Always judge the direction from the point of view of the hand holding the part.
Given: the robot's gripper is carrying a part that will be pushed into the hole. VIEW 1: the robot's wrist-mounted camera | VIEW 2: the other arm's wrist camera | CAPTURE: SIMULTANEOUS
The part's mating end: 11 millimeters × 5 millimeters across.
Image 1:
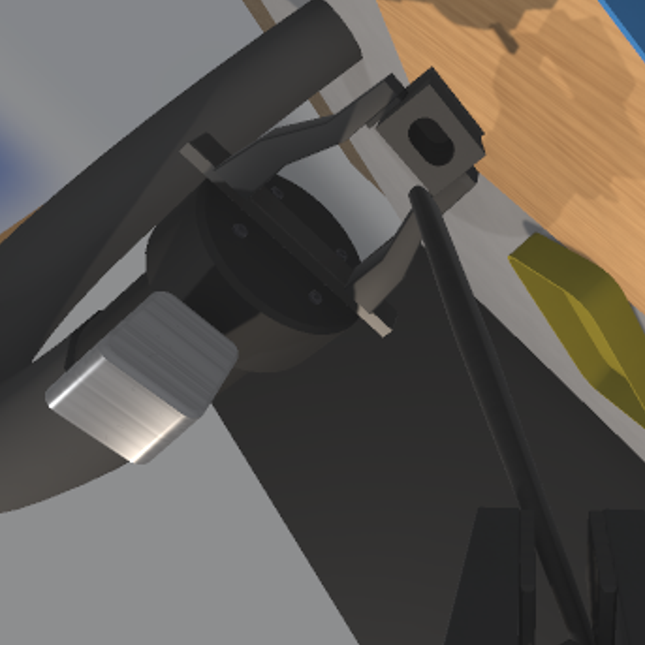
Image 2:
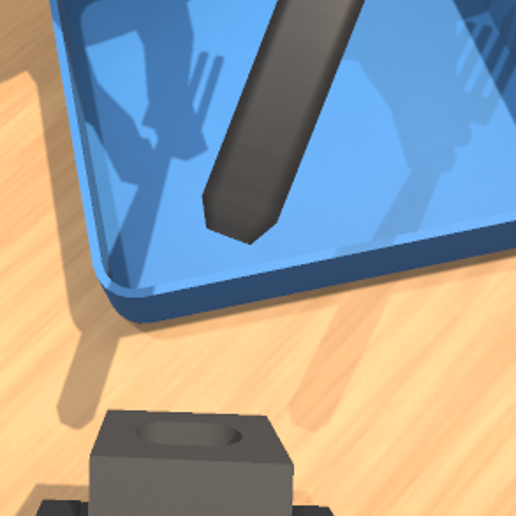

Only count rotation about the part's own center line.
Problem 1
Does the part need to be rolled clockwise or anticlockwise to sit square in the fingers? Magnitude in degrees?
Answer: clockwise, 26°
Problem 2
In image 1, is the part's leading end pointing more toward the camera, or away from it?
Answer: away
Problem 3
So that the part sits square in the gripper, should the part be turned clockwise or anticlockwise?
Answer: clockwise
